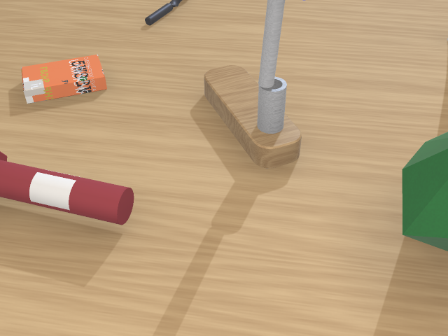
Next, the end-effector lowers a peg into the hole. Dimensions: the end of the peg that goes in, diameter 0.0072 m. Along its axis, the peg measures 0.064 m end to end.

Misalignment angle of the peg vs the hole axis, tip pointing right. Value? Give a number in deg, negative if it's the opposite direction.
-3
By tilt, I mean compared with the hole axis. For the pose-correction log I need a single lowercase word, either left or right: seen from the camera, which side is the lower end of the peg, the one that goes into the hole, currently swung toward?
left
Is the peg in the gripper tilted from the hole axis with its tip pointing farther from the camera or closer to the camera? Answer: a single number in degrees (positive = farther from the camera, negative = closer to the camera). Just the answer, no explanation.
2
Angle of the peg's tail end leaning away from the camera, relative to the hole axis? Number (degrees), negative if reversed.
-2
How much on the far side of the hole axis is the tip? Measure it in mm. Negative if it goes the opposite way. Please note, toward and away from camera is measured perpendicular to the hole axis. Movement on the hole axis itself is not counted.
-2.6
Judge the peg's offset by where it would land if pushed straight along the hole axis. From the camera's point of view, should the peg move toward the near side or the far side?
Toward the far side.
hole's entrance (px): [272, 83]
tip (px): [265, 85]
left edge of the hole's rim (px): [263, 83]
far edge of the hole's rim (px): [273, 78]
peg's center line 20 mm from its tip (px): [270, 47]
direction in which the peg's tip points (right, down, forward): [-0.05, 0.73, 0.68]
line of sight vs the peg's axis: 56°
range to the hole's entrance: 25.6 cm
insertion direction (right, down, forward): [0.01, 0.75, 0.66]
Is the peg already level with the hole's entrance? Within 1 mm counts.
yes
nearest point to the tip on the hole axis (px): [272, 82]
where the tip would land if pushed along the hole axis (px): [265, 86]
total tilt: 4°
